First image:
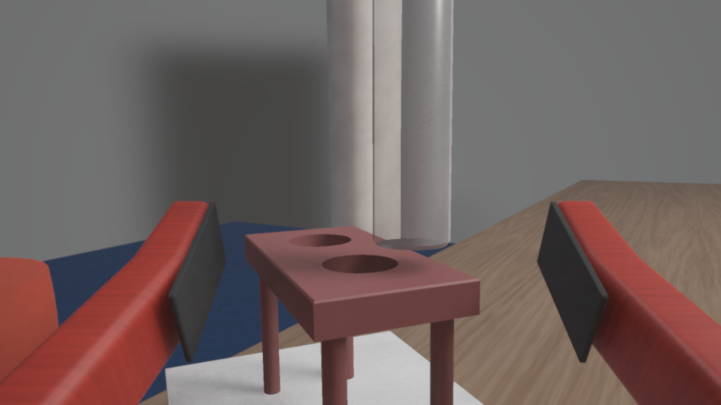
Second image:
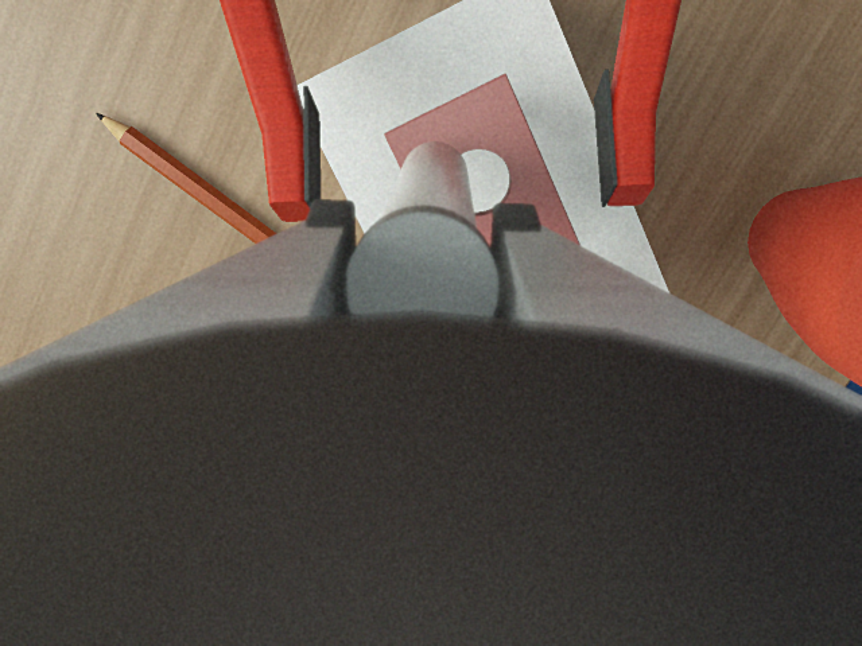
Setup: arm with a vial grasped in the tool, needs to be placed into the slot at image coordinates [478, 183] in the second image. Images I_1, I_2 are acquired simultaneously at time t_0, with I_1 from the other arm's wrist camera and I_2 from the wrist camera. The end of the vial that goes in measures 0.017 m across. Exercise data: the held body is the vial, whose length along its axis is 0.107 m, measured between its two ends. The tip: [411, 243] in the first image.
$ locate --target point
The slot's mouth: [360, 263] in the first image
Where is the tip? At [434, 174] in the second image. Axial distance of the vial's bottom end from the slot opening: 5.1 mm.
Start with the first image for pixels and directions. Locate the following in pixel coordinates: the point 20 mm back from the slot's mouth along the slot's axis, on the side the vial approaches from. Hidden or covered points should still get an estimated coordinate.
[358, 175]
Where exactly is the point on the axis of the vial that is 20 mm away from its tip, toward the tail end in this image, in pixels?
[411, 152]
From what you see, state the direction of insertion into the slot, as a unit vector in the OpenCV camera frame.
[0.01, 0.99, 0.13]
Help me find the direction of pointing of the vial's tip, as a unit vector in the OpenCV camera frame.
[0.00, 1.00, 0.09]
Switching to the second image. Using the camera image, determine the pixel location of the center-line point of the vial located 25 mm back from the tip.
[433, 189]
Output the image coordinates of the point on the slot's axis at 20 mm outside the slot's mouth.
[482, 192]
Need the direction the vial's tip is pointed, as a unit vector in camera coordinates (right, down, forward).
[0.02, -0.32, 0.95]
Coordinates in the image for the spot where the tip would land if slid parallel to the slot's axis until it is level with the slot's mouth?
[435, 172]
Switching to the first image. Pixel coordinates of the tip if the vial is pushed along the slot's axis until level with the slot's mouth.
[411, 266]
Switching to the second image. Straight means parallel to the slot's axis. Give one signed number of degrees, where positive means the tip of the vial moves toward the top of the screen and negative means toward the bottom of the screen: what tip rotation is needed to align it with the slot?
-2
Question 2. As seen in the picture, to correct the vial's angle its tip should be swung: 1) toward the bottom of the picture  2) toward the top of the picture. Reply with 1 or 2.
1
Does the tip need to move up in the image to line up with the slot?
No
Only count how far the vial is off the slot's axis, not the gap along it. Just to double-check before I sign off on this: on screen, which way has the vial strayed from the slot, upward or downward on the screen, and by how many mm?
Upward, 2.8 mm
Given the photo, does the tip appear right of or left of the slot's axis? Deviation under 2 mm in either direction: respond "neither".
Left
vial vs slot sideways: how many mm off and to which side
11.5 mm, left
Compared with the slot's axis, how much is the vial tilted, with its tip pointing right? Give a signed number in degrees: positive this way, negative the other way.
0
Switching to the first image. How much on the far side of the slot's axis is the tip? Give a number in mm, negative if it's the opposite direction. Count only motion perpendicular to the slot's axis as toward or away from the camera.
-3.0
